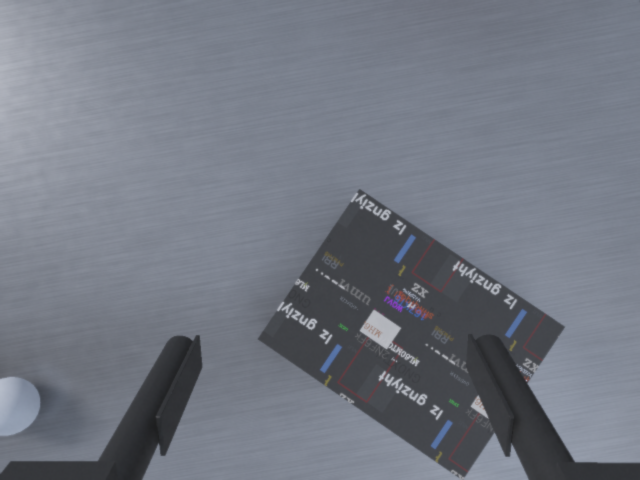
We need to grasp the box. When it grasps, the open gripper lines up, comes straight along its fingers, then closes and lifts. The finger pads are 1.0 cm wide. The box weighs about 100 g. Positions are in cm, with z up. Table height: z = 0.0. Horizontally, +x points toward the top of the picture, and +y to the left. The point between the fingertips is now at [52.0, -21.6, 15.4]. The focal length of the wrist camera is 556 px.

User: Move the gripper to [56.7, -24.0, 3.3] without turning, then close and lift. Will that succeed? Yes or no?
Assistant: No
